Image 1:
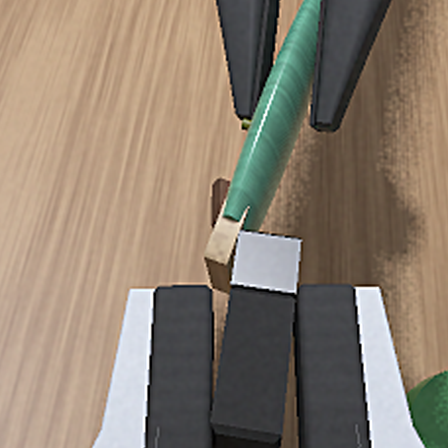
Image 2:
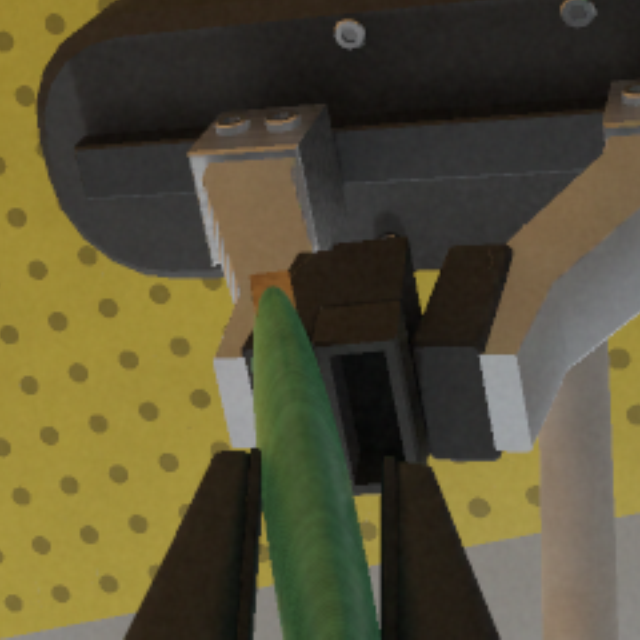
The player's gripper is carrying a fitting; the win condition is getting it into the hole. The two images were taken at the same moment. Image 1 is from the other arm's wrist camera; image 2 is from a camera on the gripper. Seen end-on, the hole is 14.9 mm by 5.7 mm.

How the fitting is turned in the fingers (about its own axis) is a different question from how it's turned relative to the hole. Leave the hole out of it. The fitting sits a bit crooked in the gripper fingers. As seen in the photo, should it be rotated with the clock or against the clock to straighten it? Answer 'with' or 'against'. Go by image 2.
with
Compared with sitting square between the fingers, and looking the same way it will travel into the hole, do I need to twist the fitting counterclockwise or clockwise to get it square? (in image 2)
clockwise
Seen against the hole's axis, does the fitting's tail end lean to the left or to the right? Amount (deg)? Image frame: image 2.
Right, 12°
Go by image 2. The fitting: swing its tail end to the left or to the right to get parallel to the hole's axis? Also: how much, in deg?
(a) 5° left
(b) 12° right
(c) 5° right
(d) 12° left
d
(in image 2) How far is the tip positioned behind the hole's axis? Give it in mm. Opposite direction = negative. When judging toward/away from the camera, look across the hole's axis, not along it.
-7.9
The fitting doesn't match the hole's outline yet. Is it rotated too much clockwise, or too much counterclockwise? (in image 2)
It's rotated too much clockwise.
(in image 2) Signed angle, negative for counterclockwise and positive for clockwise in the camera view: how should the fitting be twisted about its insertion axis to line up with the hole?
-5°
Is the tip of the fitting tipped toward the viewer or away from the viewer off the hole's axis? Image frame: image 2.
Away
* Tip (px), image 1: (219, 276)
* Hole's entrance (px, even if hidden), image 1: (268, 258)
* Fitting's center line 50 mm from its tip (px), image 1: (315, 24)
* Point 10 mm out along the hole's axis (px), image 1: (276, 192)
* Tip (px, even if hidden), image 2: (275, 328)
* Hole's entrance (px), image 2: (369, 419)
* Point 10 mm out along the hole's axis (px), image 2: (362, 476)
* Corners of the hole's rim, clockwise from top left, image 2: (328, 355), (384, 350), (409, 481), (354, 485)
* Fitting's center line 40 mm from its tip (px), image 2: (322, 586)
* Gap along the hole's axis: 0.5 mm
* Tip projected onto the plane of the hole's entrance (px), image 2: (276, 326)
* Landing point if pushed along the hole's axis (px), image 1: (218, 280)
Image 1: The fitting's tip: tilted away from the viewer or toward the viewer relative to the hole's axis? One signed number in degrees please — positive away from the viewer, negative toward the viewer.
2
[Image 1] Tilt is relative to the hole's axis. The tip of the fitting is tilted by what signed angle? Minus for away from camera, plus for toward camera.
-2°
